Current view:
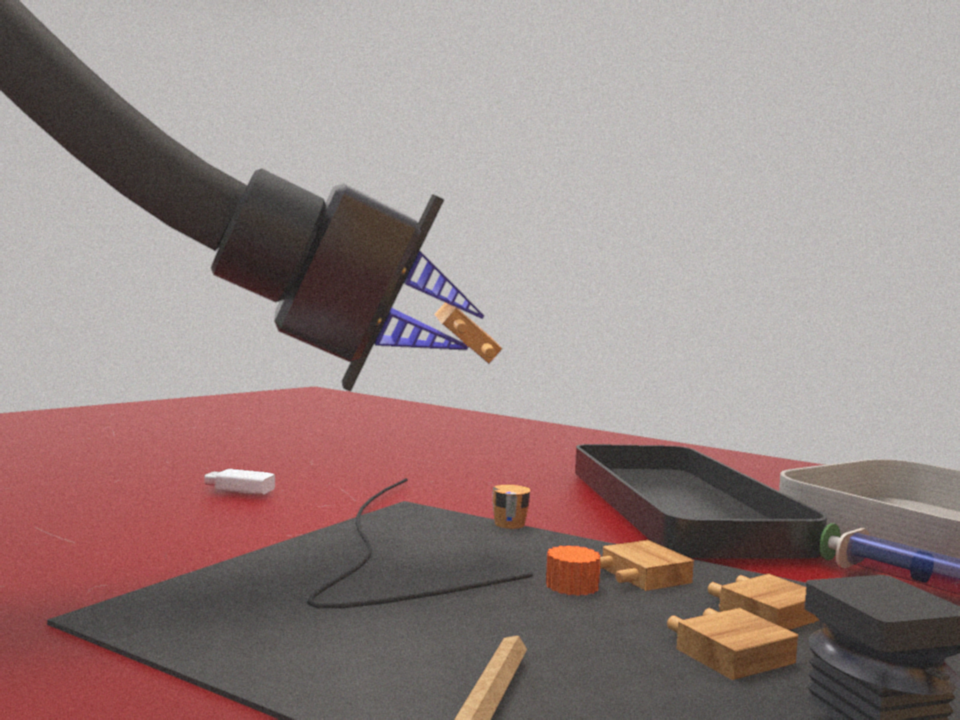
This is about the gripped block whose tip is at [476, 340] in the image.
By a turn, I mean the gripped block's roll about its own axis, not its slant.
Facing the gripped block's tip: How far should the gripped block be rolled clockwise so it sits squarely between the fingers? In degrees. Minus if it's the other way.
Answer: -15
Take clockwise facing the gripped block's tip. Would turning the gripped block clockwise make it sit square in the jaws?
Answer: no
